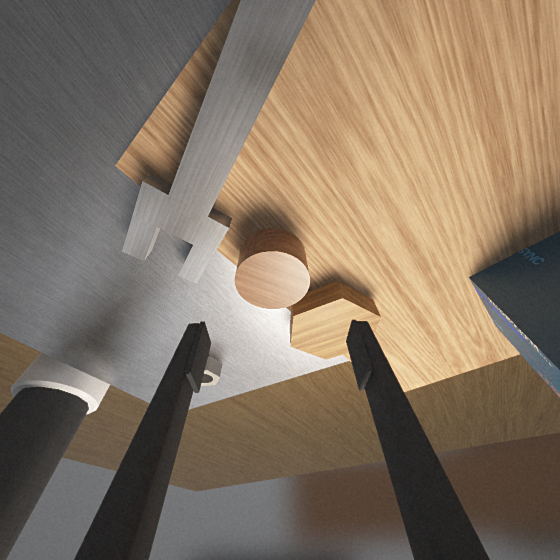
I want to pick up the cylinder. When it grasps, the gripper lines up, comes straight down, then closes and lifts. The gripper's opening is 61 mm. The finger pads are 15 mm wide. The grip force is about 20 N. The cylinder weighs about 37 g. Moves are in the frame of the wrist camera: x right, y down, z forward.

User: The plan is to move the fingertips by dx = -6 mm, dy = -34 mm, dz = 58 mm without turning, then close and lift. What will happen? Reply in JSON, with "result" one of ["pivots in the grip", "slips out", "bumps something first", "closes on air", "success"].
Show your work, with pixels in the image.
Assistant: Open fingertips: [224, 263] and [314, 262]
Their height above the table: 21 mm
Way in: clear.
The fingers overlap it by 9 mm from their tips.
Width at the pads: 49 mm
Once gripped, the pads press on it about 5° from head-on.
Weight: about 37 g
Center of mass: [272, 269], 10 mm horizontally from the middle of where it's gripped
The pads can hold that.
Answer: {"result": "success"}
